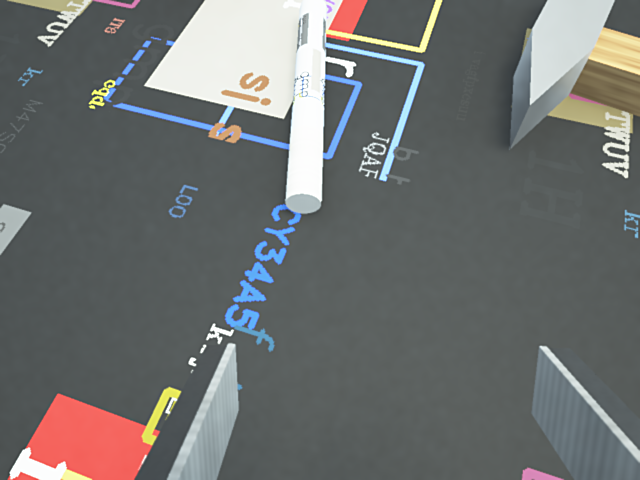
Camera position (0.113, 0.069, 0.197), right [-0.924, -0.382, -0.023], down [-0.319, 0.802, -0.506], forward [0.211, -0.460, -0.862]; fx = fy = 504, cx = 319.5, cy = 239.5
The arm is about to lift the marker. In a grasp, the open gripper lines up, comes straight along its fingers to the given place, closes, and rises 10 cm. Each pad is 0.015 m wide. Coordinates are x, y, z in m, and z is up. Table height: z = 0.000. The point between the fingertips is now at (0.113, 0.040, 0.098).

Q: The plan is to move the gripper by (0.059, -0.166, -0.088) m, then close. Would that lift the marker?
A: No.
